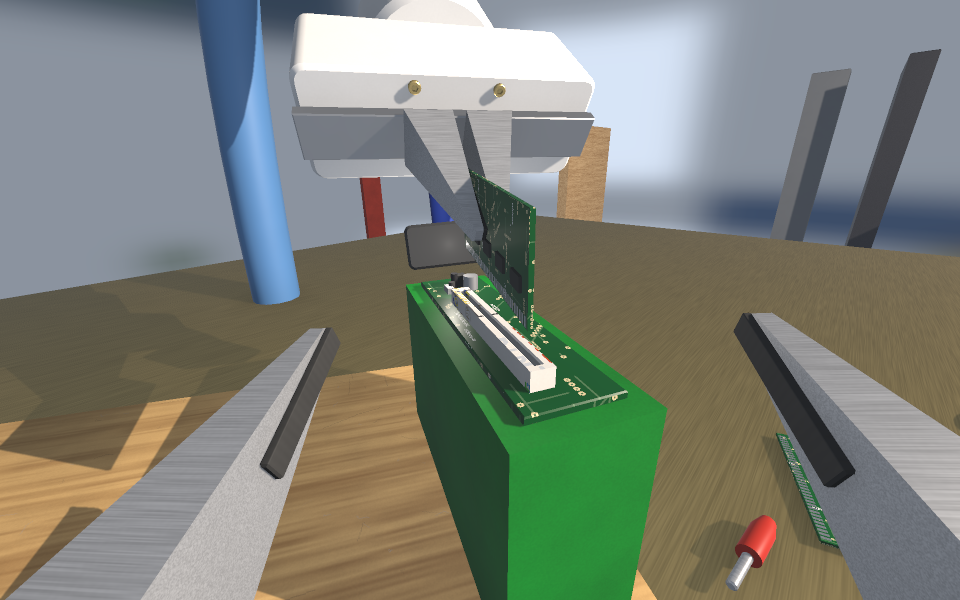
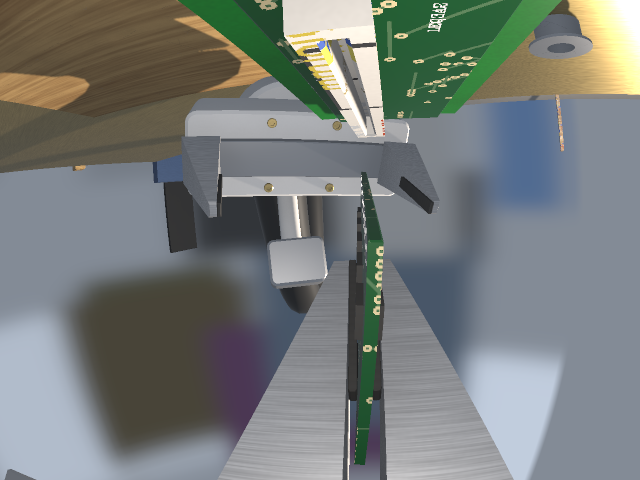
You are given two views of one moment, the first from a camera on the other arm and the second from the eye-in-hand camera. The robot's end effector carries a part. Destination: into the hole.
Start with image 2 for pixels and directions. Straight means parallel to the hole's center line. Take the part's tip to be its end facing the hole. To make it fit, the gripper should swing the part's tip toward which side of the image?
Left
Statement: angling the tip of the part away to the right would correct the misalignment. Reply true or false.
false
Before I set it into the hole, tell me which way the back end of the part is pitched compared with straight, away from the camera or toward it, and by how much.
Away from the camera by 7.3°
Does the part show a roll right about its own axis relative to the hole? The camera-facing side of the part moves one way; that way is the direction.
yes
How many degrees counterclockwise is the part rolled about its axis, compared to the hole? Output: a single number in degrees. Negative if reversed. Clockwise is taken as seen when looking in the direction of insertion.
-4.8
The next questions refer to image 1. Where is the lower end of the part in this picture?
(491, 279)
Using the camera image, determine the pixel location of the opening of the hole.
(491, 318)
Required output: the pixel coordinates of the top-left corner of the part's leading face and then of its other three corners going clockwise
(466, 248), (469, 247), (530, 327), (525, 329)
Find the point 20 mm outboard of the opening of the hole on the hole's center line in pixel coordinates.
(490, 267)
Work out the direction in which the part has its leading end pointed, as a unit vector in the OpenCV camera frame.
[0.04, 0.88, 0.47]
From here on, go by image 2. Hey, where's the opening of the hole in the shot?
(361, 111)
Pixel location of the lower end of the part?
(366, 188)
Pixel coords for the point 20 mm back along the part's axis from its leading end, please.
(364, 281)
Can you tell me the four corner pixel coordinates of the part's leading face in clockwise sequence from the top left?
(361, 172), (366, 172), (382, 236), (367, 236)
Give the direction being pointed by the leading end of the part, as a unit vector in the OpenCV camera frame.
[-0.01, -0.96, -0.28]
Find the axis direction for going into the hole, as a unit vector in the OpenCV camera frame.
[-0.06, -0.99, -0.15]
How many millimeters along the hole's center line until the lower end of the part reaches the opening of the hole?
15.6 mm
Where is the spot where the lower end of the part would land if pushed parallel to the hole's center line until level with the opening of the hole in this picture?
(362, 112)
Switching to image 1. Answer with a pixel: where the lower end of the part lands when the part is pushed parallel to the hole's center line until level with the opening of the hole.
(491, 318)
